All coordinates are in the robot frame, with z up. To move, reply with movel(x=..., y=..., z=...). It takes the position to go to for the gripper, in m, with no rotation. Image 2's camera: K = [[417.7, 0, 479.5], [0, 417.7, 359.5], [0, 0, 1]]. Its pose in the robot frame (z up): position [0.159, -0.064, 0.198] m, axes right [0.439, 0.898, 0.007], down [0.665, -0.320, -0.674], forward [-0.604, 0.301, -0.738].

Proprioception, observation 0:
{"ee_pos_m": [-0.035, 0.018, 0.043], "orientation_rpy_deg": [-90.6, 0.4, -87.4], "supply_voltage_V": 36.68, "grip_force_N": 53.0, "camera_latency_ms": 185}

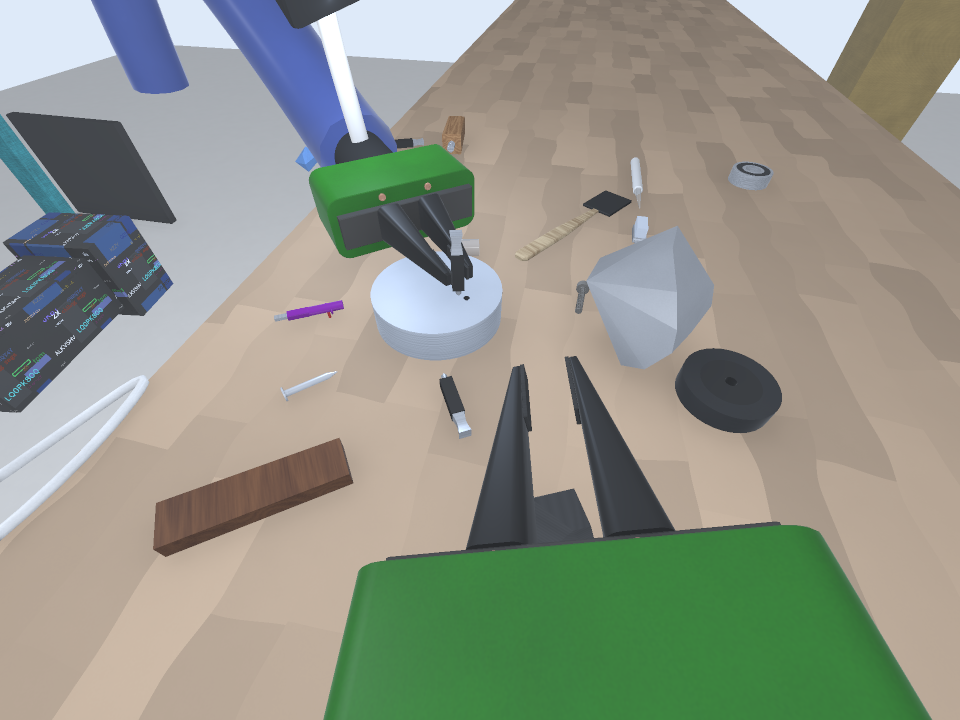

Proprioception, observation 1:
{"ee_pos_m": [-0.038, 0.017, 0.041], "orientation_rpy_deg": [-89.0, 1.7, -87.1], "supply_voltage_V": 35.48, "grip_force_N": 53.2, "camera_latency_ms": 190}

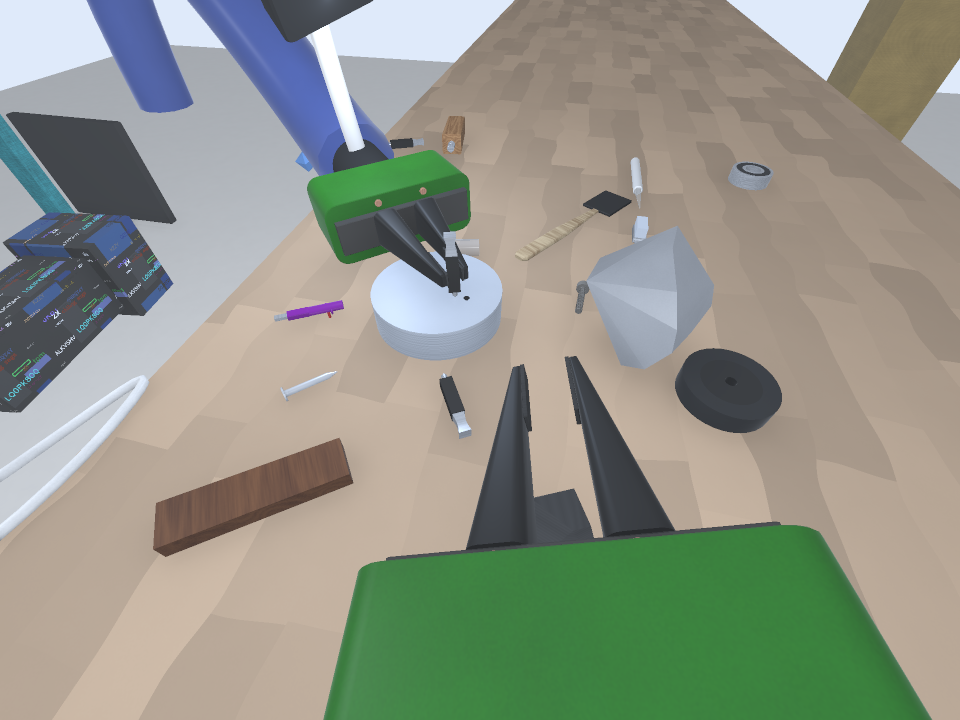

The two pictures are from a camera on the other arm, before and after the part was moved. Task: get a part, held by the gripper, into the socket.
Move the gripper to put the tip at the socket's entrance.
movel(x=-0.033, y=0.023, z=0.039)
